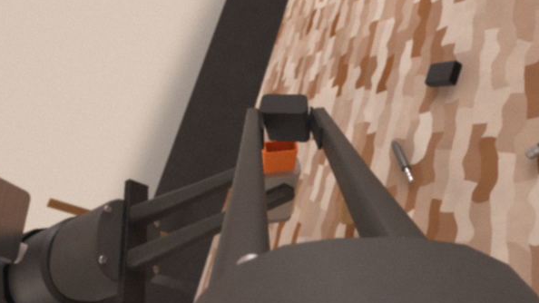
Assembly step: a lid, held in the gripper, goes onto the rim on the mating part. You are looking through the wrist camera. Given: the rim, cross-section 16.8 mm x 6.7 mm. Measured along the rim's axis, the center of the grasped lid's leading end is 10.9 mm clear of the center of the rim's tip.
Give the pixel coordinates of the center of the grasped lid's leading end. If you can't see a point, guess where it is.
(289, 133)

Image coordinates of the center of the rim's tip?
(280, 146)

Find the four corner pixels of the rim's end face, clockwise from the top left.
(262, 141), (296, 138), (298, 150), (264, 153)

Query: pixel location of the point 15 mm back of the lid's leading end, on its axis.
(285, 115)

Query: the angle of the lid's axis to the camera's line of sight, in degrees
31 degrees

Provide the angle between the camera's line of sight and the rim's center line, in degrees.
31 degrees

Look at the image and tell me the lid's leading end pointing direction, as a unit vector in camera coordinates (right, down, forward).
[0.18, 0.54, 0.82]

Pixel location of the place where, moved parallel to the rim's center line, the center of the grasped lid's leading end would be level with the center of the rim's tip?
(287, 145)

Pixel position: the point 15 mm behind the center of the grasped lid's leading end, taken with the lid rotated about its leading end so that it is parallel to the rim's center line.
(292, 114)

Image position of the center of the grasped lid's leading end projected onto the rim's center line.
(282, 134)

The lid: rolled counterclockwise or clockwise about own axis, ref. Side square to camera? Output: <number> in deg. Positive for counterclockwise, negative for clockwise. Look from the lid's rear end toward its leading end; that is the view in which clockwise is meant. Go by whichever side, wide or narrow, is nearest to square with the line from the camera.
-15

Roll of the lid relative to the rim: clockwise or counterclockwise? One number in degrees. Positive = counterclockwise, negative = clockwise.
-15

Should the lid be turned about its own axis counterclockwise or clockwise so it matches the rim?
counterclockwise

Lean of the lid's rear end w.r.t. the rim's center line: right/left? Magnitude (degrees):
left, 10 degrees

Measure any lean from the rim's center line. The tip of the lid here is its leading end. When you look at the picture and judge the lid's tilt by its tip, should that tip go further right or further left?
The tip should go further left.

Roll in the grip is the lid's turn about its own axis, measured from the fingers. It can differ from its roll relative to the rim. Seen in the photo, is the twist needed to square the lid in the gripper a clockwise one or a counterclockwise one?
It's a counterclockwise twist.

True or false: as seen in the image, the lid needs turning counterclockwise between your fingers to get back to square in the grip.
True

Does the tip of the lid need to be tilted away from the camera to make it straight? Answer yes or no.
no
